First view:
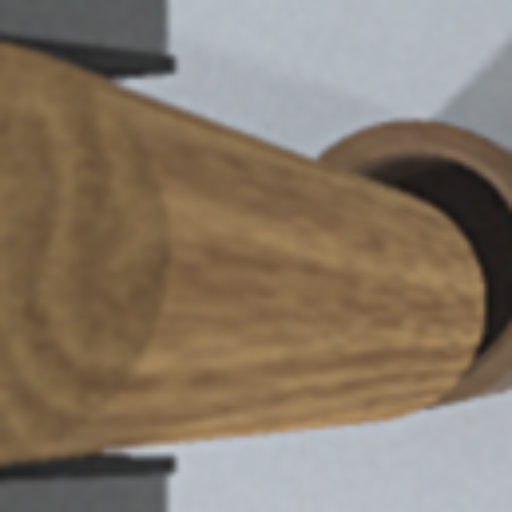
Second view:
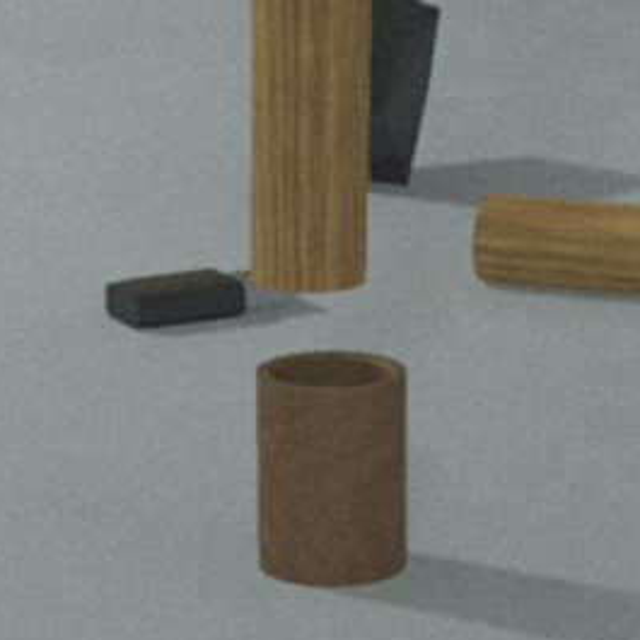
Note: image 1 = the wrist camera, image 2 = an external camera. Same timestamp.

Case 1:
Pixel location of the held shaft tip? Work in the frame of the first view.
x=366, y=305
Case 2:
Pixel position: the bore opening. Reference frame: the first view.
x=411, y=264
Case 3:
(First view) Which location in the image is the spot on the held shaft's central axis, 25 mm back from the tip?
x=305, y=297
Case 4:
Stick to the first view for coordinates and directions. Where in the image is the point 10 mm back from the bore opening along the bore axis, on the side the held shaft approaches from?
x=392, y=262
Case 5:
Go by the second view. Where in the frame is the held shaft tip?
x=308, y=278
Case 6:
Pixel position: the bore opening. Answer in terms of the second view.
x=331, y=370
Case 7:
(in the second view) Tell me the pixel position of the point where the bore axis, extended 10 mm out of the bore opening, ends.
x=331, y=306
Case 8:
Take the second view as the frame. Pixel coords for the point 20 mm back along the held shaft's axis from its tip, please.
x=309, y=147
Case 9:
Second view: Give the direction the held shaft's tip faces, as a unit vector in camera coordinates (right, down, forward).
[-0.03, 0.94, 0.34]
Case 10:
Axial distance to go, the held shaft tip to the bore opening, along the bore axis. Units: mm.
14.2 mm
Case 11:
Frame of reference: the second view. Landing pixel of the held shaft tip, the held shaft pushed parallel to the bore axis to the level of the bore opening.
x=308, y=369
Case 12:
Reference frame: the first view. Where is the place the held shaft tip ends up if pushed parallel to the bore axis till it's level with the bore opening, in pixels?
x=395, y=305
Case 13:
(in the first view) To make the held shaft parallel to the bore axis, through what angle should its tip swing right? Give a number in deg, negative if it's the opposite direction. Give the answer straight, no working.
0
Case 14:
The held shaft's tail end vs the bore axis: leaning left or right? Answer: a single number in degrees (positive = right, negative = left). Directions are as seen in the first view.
0
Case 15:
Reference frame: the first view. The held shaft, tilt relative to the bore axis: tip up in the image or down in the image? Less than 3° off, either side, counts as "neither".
neither
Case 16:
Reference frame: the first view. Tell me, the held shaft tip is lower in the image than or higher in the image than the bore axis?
Lower
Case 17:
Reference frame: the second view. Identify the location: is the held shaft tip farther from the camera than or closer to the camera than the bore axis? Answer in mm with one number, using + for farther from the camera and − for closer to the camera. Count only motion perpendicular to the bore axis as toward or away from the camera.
0.5
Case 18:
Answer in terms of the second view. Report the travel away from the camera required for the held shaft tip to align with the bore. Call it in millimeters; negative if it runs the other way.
-0.5
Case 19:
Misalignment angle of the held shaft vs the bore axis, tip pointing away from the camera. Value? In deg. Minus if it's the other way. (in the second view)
0
